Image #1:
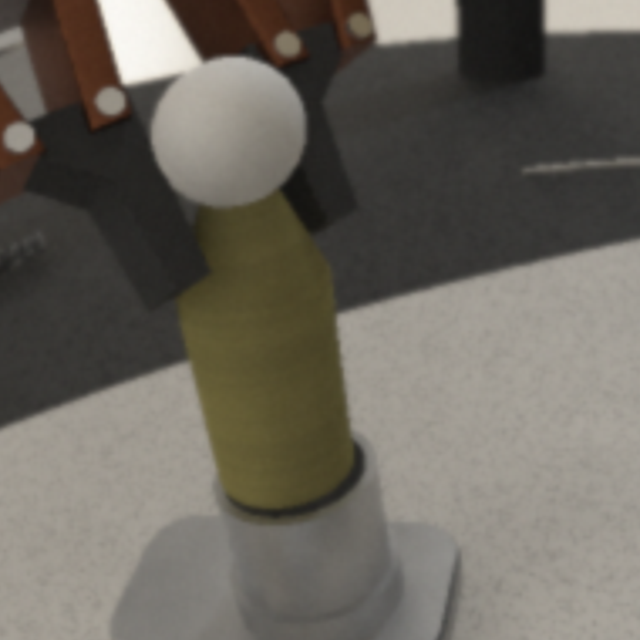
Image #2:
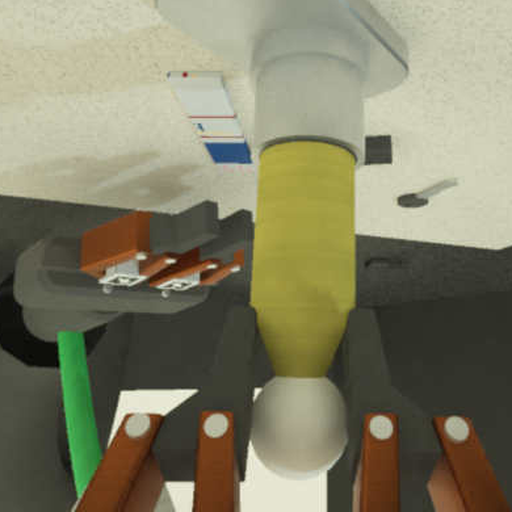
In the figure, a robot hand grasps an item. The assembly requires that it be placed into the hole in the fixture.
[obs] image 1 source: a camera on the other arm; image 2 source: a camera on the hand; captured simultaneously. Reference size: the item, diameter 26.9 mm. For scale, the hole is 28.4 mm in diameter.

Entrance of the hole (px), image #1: (294, 470)
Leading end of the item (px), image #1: (286, 464)
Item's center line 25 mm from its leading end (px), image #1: (265, 356)
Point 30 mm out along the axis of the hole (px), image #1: (266, 336)
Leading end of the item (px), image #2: (307, 159)
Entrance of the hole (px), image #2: (308, 160)
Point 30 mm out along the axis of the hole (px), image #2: (305, 263)
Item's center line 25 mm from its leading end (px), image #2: (304, 246)
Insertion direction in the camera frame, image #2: [0.01, -0.94, 0.34]
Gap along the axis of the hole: 0.06 cm
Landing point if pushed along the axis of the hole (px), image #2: (307, 157)
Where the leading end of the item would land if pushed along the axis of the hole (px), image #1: (287, 466)
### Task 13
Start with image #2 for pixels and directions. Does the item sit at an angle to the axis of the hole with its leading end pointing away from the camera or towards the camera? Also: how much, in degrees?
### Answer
2° towards
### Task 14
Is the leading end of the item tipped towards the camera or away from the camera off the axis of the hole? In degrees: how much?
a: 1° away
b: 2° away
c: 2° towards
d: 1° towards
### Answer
c
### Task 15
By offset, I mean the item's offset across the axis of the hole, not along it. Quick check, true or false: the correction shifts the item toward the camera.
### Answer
False
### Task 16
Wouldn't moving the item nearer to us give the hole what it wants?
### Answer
No
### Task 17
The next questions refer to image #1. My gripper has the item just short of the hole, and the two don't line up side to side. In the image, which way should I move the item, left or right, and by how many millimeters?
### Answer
Right, 1.2 mm
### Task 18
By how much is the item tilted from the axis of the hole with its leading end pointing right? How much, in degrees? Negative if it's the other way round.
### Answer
-1
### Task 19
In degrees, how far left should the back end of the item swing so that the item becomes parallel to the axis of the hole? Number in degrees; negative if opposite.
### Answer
1
